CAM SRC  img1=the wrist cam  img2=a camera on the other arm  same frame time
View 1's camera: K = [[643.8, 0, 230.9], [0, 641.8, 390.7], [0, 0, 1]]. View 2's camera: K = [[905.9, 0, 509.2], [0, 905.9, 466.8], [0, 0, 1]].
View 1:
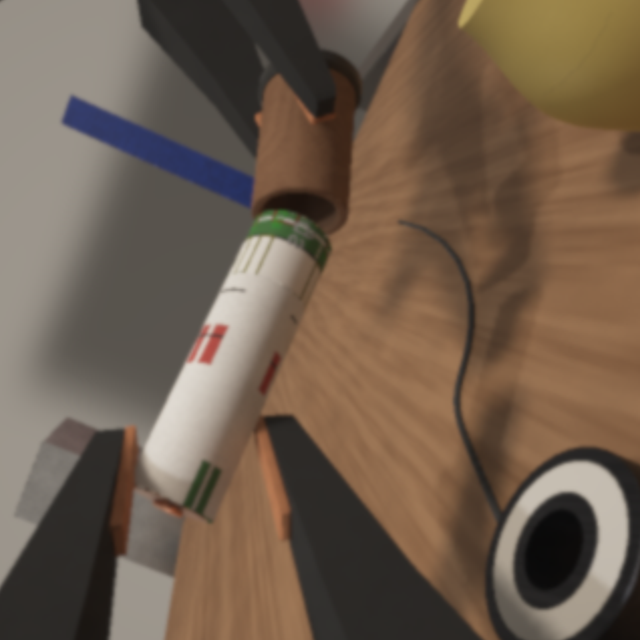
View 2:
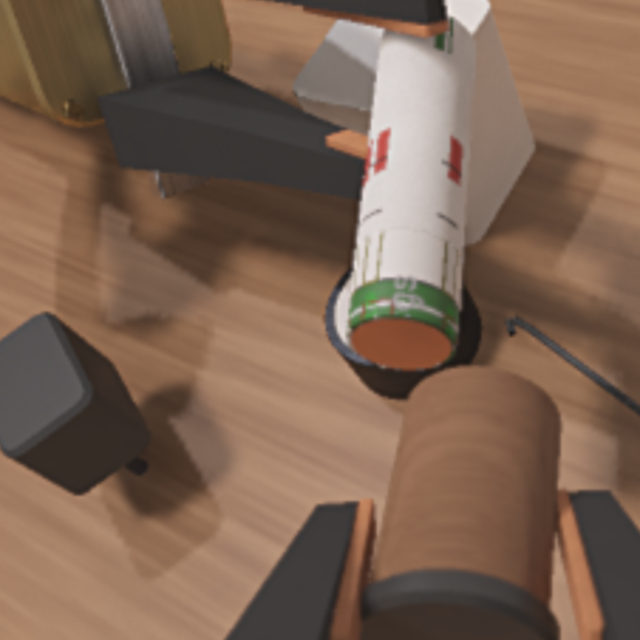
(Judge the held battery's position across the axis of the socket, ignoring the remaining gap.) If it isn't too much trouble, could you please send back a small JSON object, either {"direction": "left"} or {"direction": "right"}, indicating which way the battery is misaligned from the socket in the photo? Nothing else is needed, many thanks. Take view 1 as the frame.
{"direction": "left"}
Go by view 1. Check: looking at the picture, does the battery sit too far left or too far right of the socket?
Too far left
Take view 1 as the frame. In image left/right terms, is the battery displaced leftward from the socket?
Yes
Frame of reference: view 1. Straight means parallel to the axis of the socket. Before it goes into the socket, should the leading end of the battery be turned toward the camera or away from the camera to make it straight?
toward
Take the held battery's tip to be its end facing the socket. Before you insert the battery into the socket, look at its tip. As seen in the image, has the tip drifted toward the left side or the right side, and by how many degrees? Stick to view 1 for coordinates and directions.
The right side, 17 degrees
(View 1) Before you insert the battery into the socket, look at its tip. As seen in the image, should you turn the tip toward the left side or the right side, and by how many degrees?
The left side, 17 degrees
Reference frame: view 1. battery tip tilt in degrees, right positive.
17
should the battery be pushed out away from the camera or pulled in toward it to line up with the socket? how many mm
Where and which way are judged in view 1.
pushed out away from the camera, 15 mm
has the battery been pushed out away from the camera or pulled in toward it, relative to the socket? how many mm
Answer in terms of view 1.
pulled in toward the camera, 15 mm
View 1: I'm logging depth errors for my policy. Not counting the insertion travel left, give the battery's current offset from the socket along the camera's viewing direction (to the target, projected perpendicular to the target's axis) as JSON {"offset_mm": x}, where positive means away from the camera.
{"offset_mm": -15}
